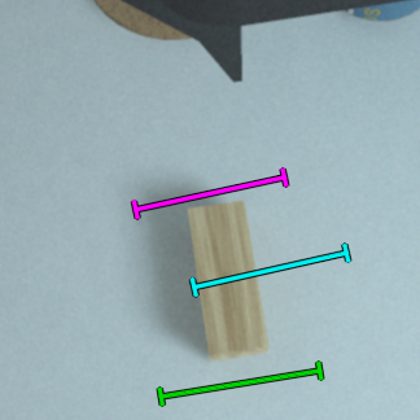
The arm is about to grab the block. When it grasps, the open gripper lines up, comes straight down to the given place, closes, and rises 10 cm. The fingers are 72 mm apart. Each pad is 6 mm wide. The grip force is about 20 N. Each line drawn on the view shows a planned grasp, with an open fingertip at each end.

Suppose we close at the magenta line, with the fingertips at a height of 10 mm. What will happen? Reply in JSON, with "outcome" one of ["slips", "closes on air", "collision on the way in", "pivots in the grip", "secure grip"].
{"outcome": "closes on air"}
